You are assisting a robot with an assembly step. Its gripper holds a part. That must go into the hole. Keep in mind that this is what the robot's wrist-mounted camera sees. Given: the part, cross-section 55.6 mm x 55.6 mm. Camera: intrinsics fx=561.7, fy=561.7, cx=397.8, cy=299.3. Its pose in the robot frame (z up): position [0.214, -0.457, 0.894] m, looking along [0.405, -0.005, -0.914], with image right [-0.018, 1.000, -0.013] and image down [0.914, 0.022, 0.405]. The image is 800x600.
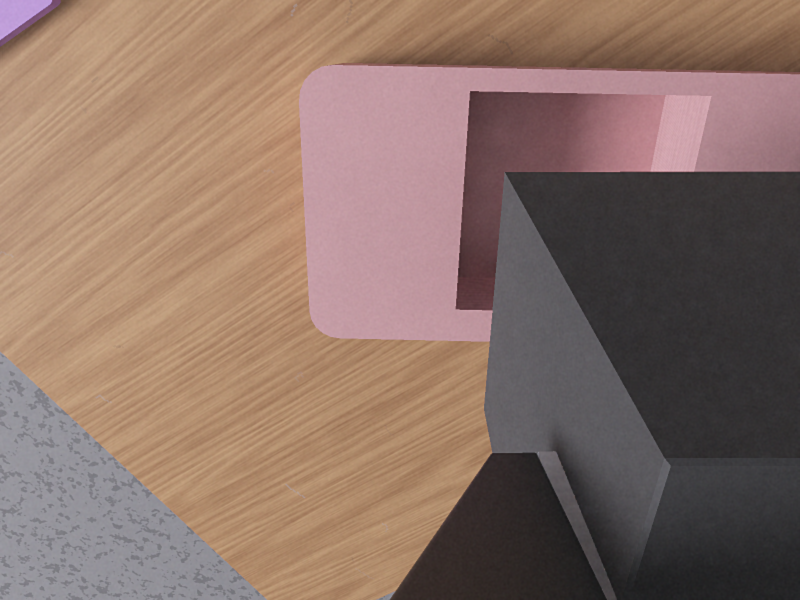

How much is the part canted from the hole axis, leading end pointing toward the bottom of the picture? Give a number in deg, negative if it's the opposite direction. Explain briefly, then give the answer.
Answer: Leading end at (626, 303)
50 mm back along its center line: (761, 491)
If it were straight, that would be at (768, 465)
The difference has a component of 28.4 px toward the bottom of the picture
At about 6.48 px/mm, that's 28.4 / 6.48 = 4.4 mm
Its tail end leans asin(4.4 / 50) = 5° that way, so its leading end points toward the top of the picture
Answer: -5
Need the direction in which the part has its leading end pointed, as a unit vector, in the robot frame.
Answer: [-0.09, -0.01, -1.00]
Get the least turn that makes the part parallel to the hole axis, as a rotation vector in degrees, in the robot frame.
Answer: [0, -5, 0]
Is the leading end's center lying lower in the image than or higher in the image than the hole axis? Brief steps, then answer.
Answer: Leading end at (626, 303), hole at (573, 211)
Gap along the axis ≈ 34.2 mm
Pushed straight in, it lands at (580, 249)
Its miss has a component of 38.6 px toward the bottom of the picture
Scale that way ≈ 3.75 px/mm
Offset = 38.6 / 3.75 = 10.3 mm
Answer: lower
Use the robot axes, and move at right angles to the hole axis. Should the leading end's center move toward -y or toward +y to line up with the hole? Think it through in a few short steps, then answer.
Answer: Move to the right ≈ -3.1 mm, along [-0.02, 1.00, 0.00]
Move toward the bottom of the picture ≈ -10.3 mm, along [1.00, 0.02, 0.00]
y: -3.1 × 1.0 + -10.3 × 0.02 = -3.3 mm
Answer: -y
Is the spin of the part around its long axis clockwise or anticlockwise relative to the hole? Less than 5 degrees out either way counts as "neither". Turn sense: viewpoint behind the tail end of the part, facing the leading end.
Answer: neither
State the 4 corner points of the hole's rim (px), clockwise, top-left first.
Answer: (469, 91), (711, 95), (661, 314), (455, 309)
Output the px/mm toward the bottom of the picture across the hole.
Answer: 3.9
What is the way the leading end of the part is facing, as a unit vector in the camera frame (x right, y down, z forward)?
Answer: [0.01, -0.48, 0.88]
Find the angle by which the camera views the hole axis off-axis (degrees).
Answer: 22 degrees
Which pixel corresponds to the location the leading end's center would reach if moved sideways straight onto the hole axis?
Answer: (619, 256)
